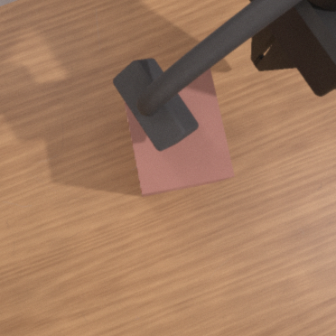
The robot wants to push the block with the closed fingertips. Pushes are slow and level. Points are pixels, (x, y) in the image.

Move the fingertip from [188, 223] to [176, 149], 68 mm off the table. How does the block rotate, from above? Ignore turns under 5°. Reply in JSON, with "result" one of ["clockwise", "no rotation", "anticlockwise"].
{"result": "no rotation"}
